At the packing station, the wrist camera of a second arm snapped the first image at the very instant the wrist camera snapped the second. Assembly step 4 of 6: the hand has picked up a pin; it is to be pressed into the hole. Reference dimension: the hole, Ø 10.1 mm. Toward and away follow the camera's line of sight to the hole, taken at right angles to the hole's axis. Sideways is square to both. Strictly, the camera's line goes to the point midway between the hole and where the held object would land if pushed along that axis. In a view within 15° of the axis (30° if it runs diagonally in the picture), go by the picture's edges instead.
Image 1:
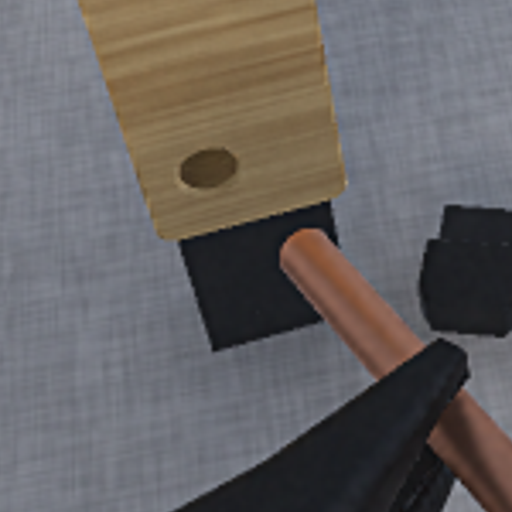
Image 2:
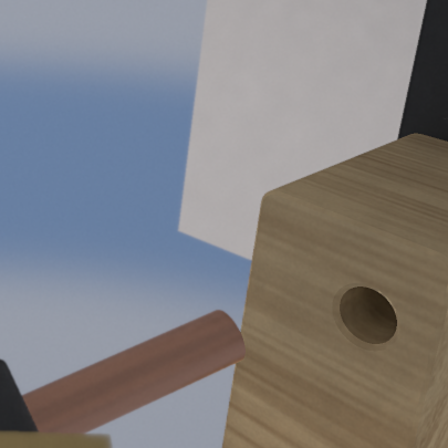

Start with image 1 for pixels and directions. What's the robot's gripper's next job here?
Tilt the pin's back end 16° left and 13° away from the camera, pivoting on its tip. Move the pin 11.7 mm left and 1.0 mm away from the camera. Then slide it straight in.
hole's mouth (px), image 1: (209, 172)
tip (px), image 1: (303, 251)
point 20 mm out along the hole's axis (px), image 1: (231, 262)
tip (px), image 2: (228, 335)
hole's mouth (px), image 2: (364, 316)
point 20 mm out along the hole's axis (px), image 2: (301, 358)
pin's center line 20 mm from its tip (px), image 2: (123, 382)
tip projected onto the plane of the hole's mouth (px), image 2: (302, 293)
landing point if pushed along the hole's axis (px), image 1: (275, 151)
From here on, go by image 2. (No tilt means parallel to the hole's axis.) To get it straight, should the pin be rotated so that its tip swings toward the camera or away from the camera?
Away from the camera
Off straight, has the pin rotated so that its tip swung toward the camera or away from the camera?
Toward the camera
